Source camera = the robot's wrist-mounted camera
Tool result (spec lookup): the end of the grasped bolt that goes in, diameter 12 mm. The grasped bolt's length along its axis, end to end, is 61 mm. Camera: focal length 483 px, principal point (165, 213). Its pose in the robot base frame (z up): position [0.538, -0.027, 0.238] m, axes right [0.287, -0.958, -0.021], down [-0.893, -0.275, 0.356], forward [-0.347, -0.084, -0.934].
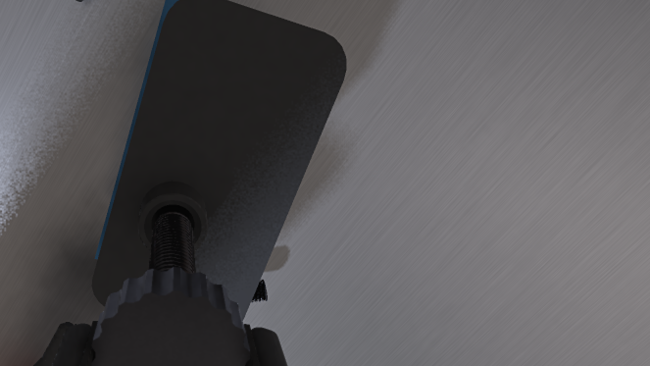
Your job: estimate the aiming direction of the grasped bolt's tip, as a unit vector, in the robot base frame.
[0.00, 0.00, -1.00]
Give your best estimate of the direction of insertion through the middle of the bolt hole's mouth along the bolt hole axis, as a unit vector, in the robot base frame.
[0.00, 0.00, -1.00]
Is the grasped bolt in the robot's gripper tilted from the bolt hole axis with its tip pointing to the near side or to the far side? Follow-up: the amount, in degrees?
0°
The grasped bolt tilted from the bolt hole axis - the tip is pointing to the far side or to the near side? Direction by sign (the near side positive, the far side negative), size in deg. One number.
0
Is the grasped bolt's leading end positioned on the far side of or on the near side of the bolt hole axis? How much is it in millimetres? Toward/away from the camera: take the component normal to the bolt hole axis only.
0.0 mm
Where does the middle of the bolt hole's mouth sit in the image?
(172, 227)
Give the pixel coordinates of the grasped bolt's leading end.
(172, 229)
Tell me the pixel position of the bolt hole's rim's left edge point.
(150, 226)
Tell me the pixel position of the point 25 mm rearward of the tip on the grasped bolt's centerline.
(172, 268)
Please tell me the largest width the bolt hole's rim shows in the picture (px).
44
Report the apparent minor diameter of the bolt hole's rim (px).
40
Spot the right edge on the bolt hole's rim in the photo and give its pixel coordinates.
(194, 227)
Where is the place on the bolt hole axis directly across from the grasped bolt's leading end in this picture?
(172, 229)
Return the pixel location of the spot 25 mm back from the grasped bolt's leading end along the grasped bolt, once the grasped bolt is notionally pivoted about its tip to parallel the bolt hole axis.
(172, 268)
